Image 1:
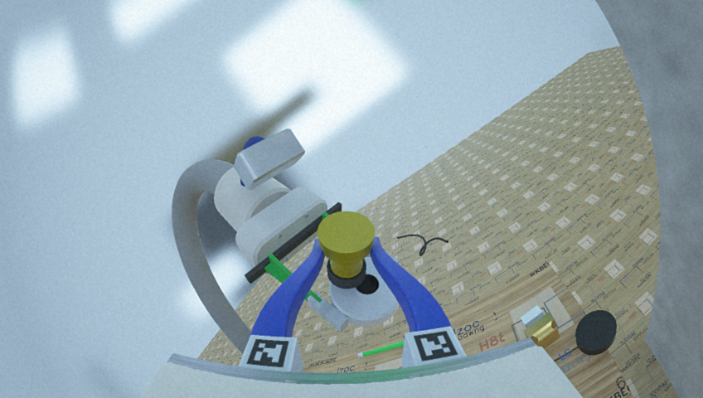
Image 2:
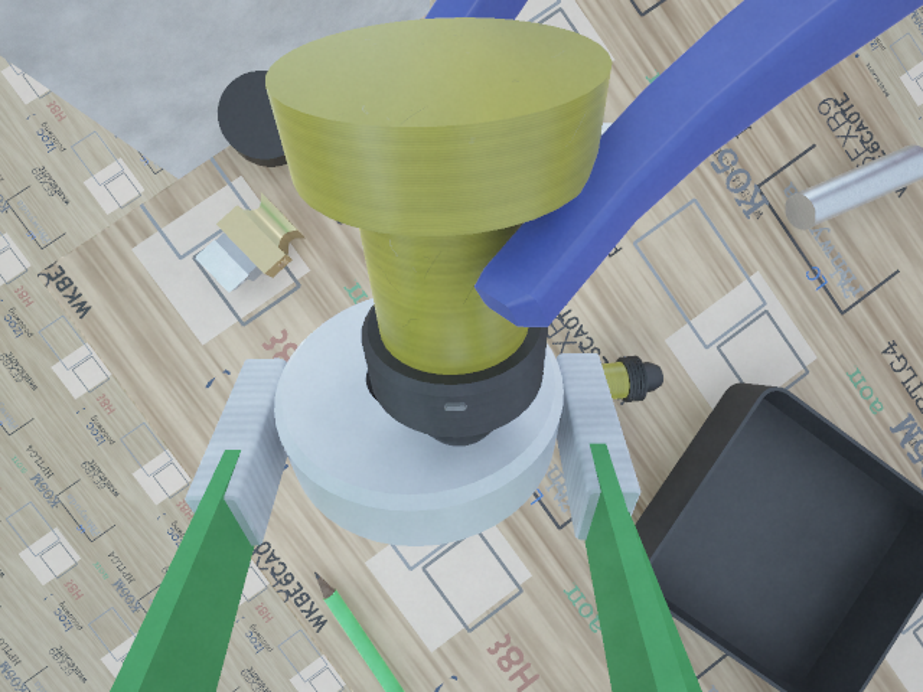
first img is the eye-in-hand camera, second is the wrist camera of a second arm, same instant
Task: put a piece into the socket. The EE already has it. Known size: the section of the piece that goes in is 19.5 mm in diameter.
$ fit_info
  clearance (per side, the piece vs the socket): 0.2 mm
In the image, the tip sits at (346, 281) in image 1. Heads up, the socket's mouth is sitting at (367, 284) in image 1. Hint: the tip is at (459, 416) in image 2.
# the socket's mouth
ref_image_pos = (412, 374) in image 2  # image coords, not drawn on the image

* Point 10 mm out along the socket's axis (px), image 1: (367, 277)
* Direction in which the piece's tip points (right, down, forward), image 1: [-0.01, 0.77, 0.64]
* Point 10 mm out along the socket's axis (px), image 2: (408, 340)
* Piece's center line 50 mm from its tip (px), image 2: (444, 166)
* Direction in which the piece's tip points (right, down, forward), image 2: [0.03, 0.71, 0.70]
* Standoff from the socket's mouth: 2.3 mm
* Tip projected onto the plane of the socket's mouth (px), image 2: (459, 423)
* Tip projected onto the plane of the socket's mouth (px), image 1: (346, 283)
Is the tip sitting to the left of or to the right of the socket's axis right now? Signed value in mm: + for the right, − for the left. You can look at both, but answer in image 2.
8.8
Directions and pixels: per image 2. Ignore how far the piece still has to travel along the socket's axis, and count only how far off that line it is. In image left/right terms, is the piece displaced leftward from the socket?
No
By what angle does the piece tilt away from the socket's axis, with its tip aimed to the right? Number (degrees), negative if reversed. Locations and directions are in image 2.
1.3
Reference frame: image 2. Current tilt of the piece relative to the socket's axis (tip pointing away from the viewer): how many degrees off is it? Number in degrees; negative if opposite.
0.0
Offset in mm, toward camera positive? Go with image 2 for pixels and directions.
14.1 mm
